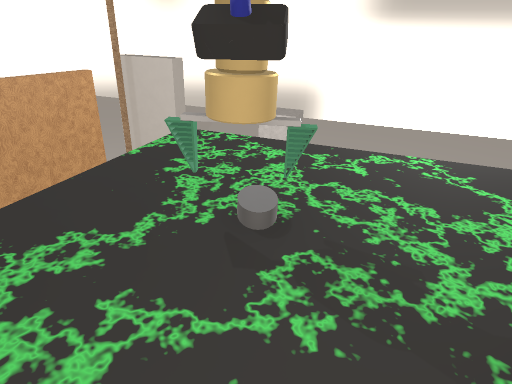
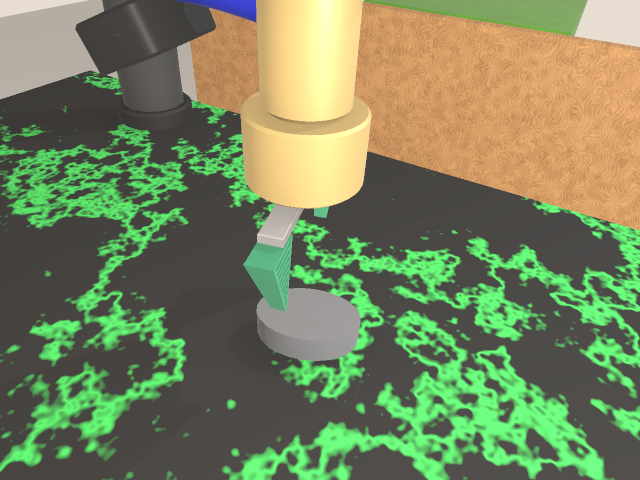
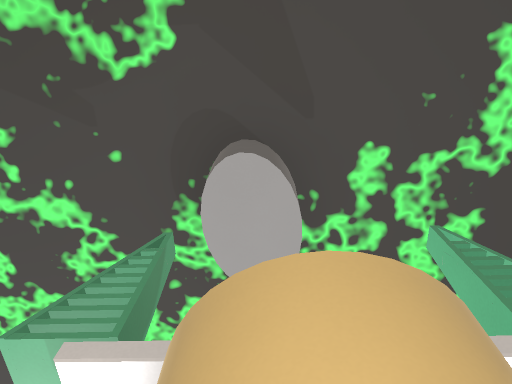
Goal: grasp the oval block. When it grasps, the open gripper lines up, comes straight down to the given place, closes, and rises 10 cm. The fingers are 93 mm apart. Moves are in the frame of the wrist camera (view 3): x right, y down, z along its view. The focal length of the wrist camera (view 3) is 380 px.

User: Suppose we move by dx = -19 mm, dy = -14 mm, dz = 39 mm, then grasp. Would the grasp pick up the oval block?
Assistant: Yes

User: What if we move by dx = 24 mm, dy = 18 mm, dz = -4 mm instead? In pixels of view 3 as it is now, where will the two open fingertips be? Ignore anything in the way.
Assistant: (237, 294) and (500, 289)
